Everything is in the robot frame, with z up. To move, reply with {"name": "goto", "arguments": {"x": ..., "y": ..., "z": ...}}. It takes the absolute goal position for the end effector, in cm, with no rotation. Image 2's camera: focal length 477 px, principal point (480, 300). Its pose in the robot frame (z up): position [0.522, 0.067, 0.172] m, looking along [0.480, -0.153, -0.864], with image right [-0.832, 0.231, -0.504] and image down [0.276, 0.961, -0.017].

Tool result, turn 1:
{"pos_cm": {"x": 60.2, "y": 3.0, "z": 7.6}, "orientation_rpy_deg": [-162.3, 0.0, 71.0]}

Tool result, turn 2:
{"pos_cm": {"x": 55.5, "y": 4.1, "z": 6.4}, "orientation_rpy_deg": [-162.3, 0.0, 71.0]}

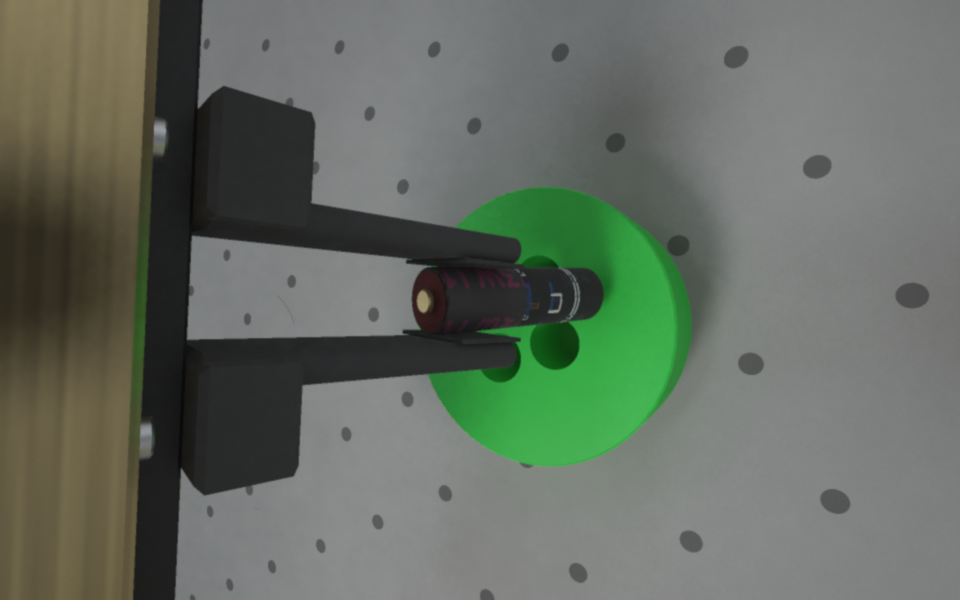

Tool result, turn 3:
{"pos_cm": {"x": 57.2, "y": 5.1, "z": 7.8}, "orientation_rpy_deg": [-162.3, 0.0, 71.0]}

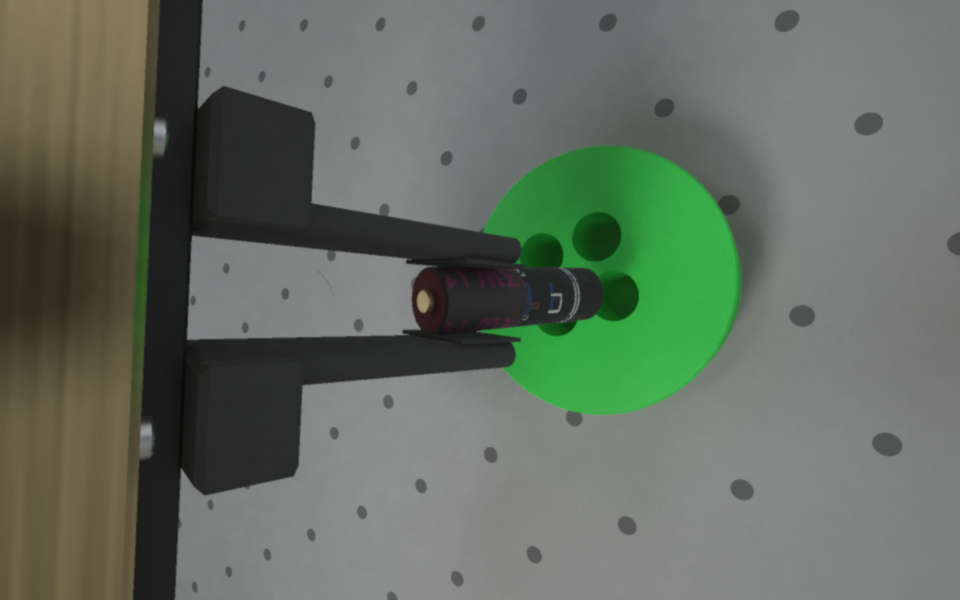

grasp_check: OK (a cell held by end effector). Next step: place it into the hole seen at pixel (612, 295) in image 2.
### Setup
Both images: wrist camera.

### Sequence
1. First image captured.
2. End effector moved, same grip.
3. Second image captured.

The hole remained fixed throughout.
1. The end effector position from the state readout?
{"x": 57.2, "y": 5.1, "z": 7.8}
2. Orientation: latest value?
[-162.3, 0.0, 71.0]
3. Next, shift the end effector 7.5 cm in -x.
{"name": "goto", "arguments": {"x": 49.7, "y": 5.1, "z": 7.8}}
